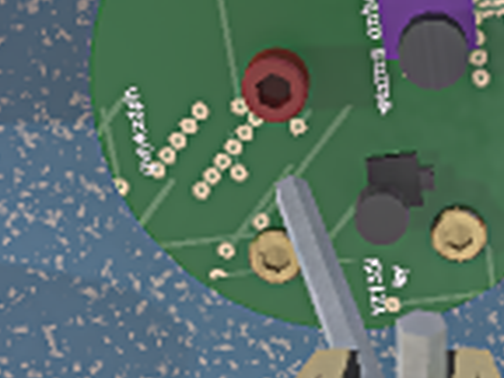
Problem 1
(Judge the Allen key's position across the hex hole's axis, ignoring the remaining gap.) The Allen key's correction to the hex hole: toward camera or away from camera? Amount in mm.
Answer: Toward camera, 0.8 mm.
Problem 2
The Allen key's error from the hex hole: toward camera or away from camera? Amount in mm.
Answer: Away from camera, 0.8 mm.
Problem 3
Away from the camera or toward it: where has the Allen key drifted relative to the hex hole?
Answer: Away from it
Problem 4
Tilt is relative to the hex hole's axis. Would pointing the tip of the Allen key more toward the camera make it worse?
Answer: Yes
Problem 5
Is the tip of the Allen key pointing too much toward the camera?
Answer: Yes
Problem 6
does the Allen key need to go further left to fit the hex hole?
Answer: yes
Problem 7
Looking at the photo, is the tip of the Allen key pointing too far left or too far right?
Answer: It's pointing too far left.
